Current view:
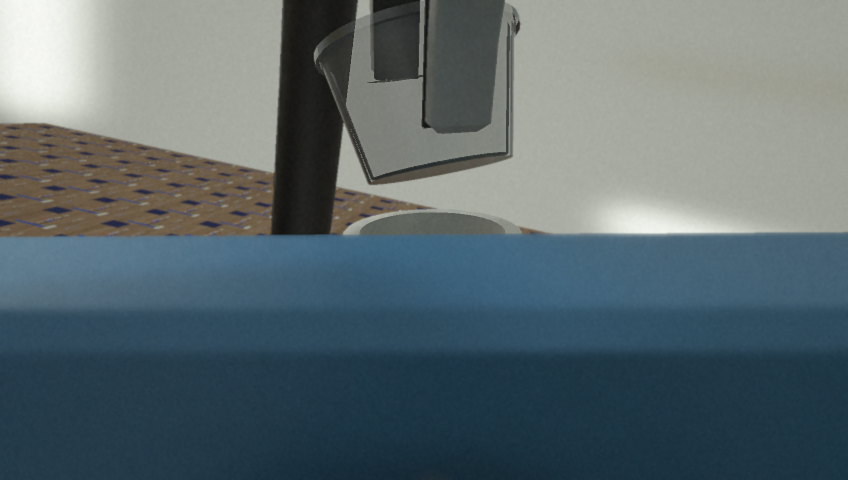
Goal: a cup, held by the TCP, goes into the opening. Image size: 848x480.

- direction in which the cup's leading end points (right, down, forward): [0.19, 0.98, 0.06]
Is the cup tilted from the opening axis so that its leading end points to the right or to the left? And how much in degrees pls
10 degrees right
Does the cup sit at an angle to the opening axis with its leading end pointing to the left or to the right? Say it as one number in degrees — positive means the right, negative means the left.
10
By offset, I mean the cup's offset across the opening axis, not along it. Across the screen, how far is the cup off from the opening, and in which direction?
2.2 mm to the right
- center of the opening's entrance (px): (432, 230)
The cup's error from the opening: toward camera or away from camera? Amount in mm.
Toward camera, 6.6 mm.
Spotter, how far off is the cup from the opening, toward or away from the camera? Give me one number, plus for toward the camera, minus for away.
+6.6 mm
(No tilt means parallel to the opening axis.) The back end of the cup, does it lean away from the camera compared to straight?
Yes
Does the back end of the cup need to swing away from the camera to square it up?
No
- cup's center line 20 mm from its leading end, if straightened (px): (440, 89)
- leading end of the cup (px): (440, 170)
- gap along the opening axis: 17.7 mm
